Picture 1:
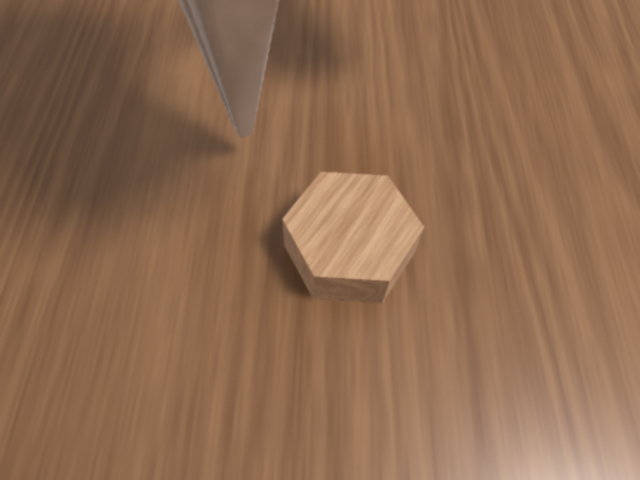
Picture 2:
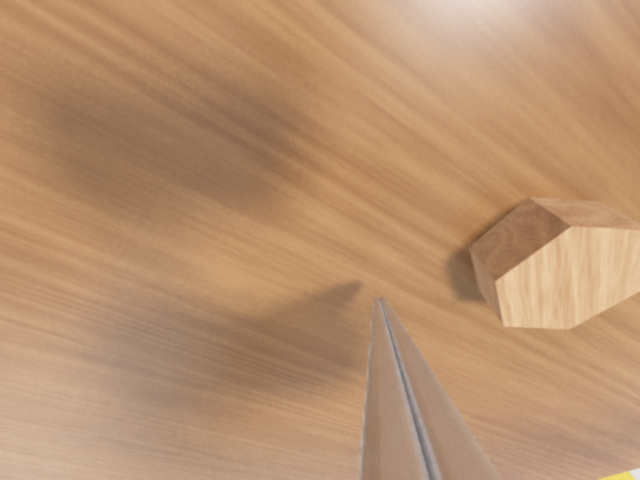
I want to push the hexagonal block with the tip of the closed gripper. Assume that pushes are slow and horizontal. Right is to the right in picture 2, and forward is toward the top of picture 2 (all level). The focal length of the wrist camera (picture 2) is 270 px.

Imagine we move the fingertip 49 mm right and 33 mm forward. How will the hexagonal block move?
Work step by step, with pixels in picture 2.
The push goes from [378, 301] to [558, 224].
In picture 2, it goes mostly right.
The center of mass is at [550, 266]. Projected to the push's height, it's at [558, 274].
The push's line passes above the center of mass.
Pushing right, above the center of mass, turns it clockwise.
Answer: It slides, and turns clockwise by about 15° (seen from above).

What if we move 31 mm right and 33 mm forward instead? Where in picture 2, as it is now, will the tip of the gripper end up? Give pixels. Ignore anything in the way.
[494, 224]

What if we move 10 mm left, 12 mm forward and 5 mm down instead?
[352, 267]
